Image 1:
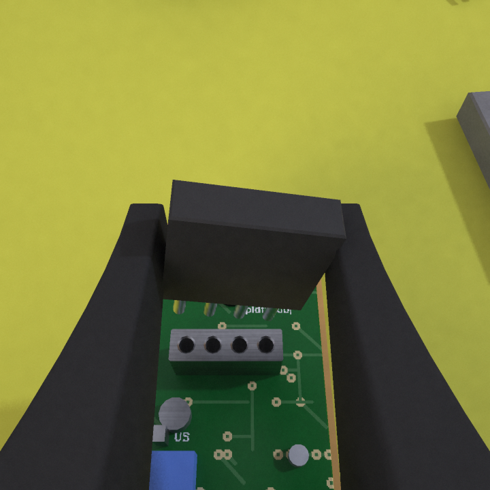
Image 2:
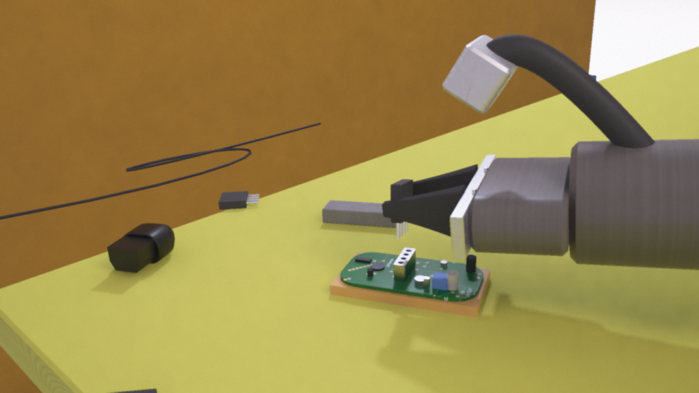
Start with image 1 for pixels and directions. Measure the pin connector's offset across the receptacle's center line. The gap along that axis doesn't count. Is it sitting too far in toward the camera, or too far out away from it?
Too far out away from it

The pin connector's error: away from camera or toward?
Away from the camera.

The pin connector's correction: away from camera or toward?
Toward the camera.

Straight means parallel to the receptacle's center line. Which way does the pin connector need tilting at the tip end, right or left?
Right

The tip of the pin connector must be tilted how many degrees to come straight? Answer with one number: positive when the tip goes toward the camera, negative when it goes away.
-1.8°

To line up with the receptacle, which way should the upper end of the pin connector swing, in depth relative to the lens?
Toward the lens

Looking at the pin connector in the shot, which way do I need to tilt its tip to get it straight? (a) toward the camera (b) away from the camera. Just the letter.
b
